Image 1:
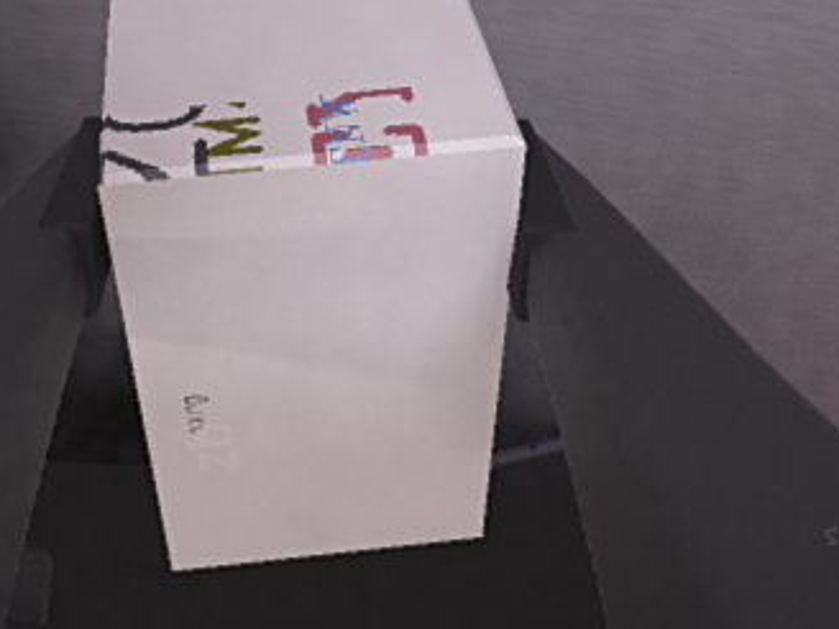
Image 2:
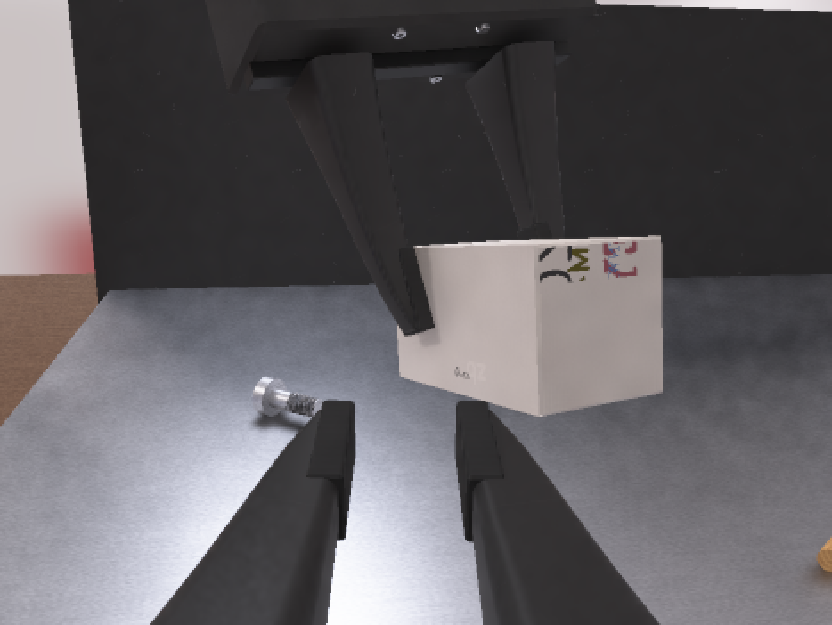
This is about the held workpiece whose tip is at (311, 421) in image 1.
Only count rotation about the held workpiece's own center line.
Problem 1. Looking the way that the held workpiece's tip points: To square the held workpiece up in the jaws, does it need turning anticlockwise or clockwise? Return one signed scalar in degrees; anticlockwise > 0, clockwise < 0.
-6
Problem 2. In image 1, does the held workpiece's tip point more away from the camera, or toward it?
Away
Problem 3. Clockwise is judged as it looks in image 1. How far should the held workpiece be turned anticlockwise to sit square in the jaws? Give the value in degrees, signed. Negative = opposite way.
-6
